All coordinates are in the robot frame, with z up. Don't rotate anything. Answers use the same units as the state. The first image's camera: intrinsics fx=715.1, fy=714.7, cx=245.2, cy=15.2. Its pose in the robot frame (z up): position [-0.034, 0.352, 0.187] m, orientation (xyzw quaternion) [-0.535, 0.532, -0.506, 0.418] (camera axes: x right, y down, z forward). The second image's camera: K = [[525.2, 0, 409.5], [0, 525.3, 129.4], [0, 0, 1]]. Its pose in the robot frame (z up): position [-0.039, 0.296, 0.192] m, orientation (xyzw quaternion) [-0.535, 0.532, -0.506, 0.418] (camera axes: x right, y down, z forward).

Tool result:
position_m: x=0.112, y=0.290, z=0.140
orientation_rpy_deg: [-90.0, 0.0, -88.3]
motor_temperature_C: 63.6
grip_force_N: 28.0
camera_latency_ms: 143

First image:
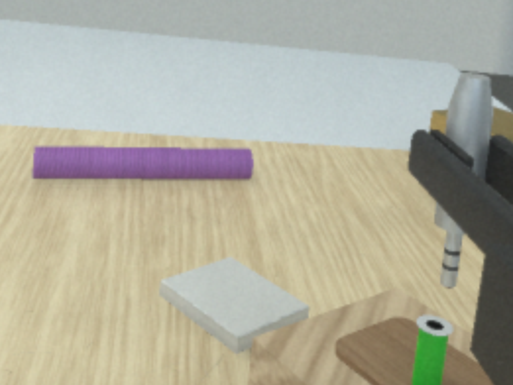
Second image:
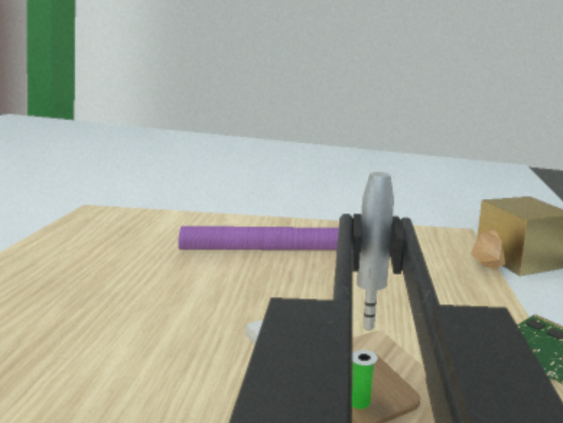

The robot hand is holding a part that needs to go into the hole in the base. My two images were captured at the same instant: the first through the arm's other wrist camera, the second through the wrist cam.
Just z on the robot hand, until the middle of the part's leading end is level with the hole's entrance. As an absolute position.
x=0.112, y=0.290, z=0.129
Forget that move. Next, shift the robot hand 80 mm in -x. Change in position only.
x=-0.080, y=0.000, z=0.000
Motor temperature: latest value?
63.6 C
